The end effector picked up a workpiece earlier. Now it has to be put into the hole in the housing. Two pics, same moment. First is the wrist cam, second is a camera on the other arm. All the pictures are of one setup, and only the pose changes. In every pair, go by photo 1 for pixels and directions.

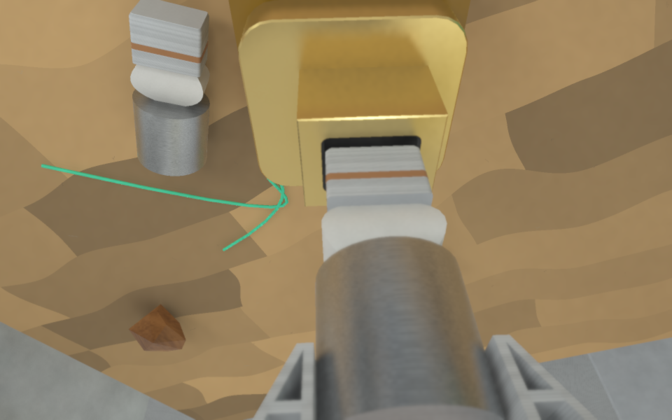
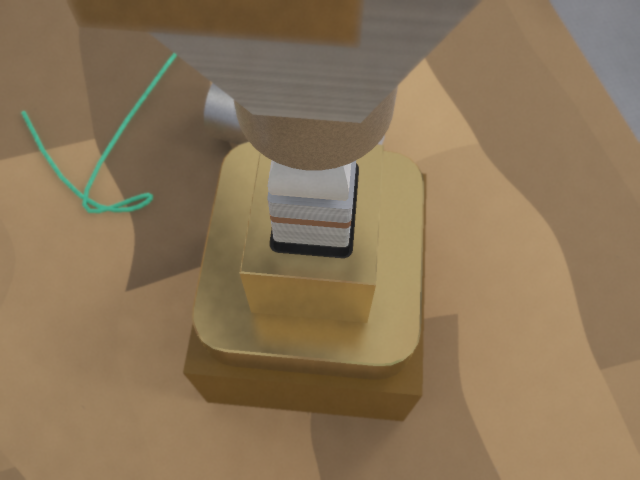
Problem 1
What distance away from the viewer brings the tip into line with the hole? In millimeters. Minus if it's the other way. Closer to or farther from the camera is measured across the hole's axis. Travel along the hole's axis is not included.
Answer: 0.0
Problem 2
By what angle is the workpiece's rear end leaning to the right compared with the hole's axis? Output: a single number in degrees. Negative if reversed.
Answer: 0

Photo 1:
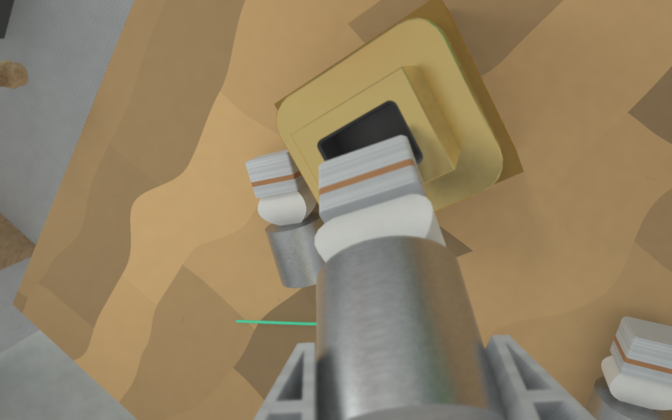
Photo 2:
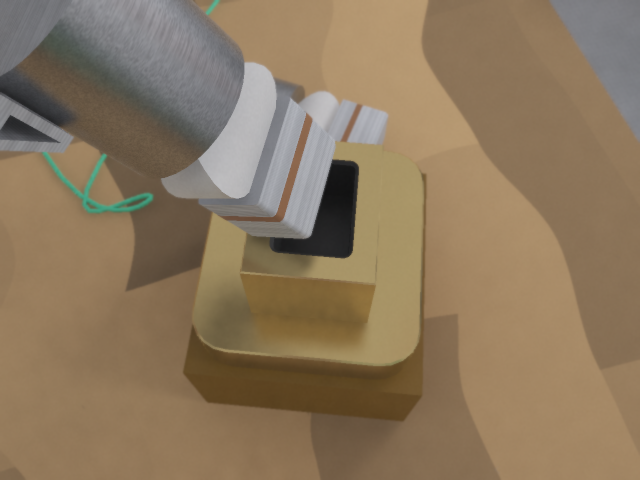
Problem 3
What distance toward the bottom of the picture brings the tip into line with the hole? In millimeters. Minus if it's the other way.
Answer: -4.6
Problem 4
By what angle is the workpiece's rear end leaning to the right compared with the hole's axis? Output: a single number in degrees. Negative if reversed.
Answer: +19

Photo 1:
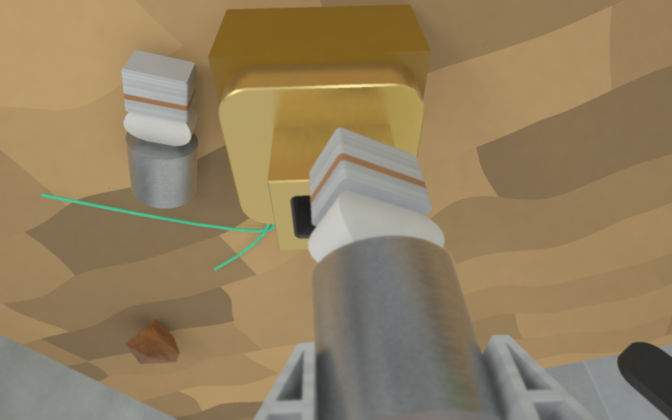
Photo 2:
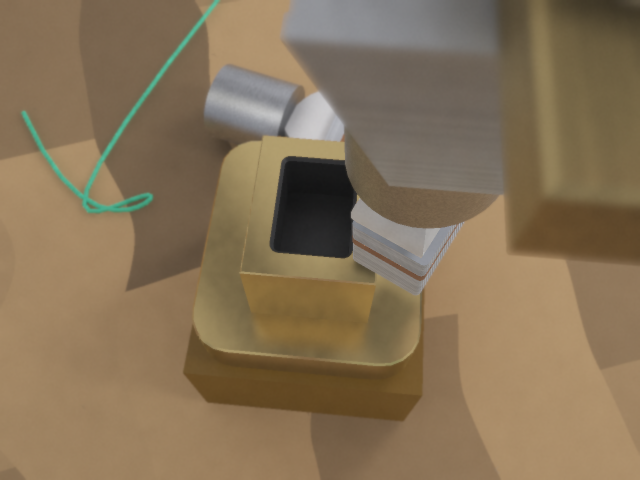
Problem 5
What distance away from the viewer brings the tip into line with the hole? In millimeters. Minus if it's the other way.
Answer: +25.5
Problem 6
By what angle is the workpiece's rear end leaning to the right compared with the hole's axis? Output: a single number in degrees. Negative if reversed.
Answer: +2
